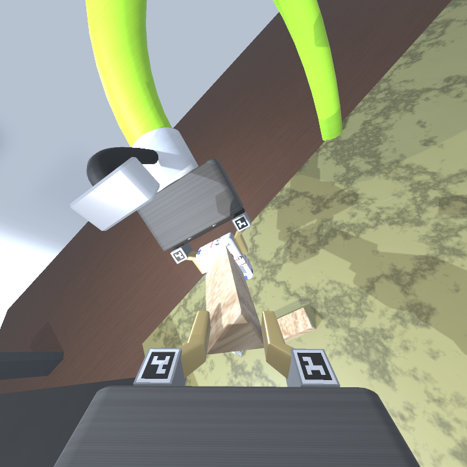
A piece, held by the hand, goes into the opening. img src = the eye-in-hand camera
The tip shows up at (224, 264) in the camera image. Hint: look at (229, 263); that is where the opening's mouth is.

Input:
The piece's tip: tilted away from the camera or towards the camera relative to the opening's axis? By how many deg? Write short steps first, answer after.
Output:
Tip at (224, 264)
50 mm back along its center line: (231, 297)
If it were straight, that would be at (219, 295)
The difference has a component of 0.6 px away from the camera
At about 1.02 px/mm, that's 0.6 / 1.02 = 0.6 mm
Its back end leans asin(0.6 / 50) = 1° that way, so its tip points towards the camera
So: 1 degree towards
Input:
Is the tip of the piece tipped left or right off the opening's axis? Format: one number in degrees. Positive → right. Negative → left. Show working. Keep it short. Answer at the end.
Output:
Tip at (224, 264)
50 mm back along its center line: (231, 297)
If it were straight, that would be at (219, 295)
The difference has a component of 12.1 px right
At about 1.24 px/mm, that's 12.1 / 1.24 = 9.8 mm
Its back end leans asin(9.8 / 50) = 11° that way, so its tip points left
So: -11
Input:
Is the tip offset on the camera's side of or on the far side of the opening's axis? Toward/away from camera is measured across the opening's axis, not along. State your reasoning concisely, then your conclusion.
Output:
Tip at (224, 264), opening at (229, 263)
Gap along the axis ≈ 30.1 mm
Pushed straight in, it lands at (227, 251)
Its miss has a component of 11.4 px towards the camera
Scale that way ≈ 0.73 px/mm
Offset = 11.4 / 0.73 = 15.6 mm
So: Camera's side
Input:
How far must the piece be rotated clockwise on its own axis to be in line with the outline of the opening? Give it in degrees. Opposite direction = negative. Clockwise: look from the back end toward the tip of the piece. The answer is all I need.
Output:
-1
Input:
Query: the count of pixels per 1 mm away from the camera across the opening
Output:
0.7
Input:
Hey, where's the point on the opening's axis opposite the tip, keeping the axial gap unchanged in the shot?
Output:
(227, 277)
